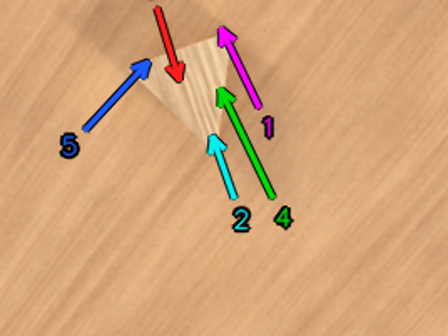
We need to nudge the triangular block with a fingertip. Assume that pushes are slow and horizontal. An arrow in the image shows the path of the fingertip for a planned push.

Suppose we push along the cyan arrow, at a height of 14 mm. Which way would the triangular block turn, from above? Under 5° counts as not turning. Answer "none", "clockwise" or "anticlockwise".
none
